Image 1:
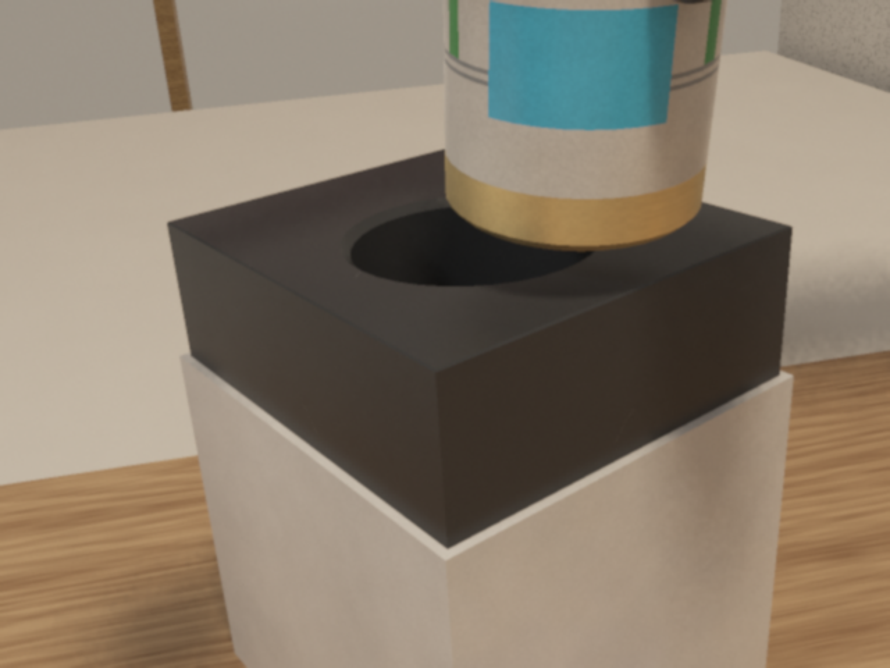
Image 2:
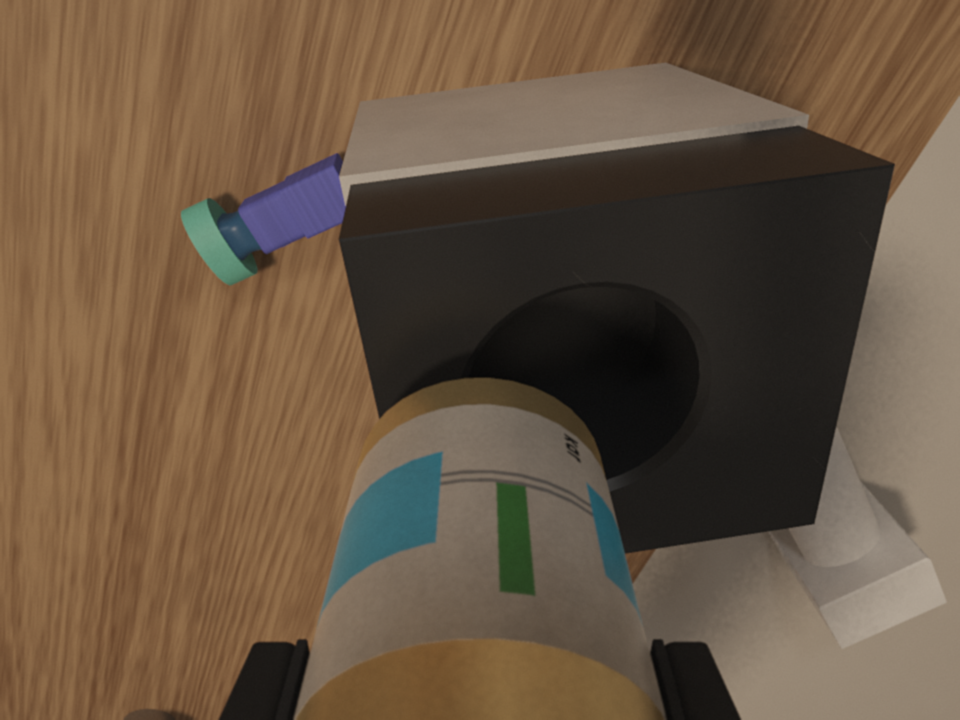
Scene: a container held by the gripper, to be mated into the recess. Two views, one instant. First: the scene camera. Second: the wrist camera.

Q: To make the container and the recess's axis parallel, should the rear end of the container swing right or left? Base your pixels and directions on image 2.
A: Right
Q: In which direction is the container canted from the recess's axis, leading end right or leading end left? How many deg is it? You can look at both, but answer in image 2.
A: Right, 6°
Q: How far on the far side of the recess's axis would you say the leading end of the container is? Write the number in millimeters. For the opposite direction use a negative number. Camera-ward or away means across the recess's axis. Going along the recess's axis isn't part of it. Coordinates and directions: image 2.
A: +1.6
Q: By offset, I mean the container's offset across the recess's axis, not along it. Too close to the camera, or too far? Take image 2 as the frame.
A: Too far.
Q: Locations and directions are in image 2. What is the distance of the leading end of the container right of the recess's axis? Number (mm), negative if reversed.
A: -26.0
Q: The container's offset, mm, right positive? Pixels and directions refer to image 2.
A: -26.0 mm
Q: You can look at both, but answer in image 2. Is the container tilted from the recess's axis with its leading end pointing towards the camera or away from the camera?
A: Away
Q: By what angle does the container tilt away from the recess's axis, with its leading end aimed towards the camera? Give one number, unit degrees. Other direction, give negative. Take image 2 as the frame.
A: -2
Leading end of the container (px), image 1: (571, 199)
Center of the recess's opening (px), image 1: (471, 235)
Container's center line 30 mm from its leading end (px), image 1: (580, 46)
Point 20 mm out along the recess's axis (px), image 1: (466, 145)
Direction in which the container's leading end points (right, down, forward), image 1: [0.01, 0.86, 0.51]
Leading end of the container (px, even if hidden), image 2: (480, 474)
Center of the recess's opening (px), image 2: (585, 400)
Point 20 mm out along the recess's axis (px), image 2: (610, 458)
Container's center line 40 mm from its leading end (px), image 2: (480, 643)
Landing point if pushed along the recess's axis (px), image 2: (474, 438)
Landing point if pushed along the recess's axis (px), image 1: (572, 258)
